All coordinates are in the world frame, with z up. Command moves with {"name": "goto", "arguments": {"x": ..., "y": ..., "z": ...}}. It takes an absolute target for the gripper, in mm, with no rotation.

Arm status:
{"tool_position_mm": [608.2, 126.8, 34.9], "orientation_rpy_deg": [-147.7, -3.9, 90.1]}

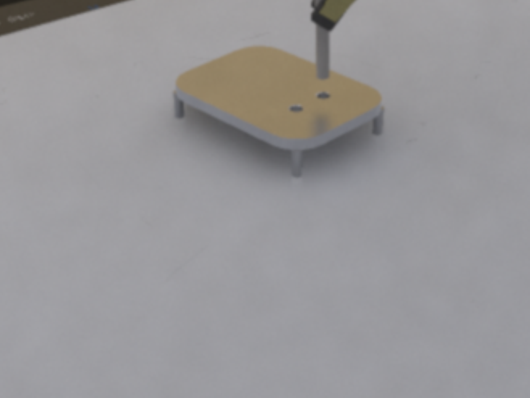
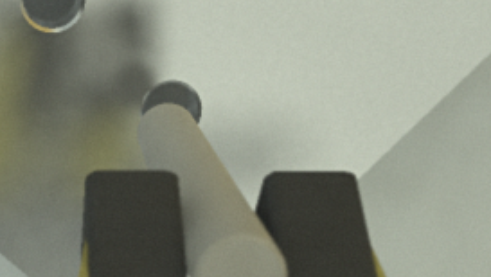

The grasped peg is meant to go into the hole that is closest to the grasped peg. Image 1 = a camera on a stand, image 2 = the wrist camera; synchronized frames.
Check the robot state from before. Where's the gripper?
[608.2, 126.8, 34.9]
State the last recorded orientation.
[-147.7, -3.9, 90.1]
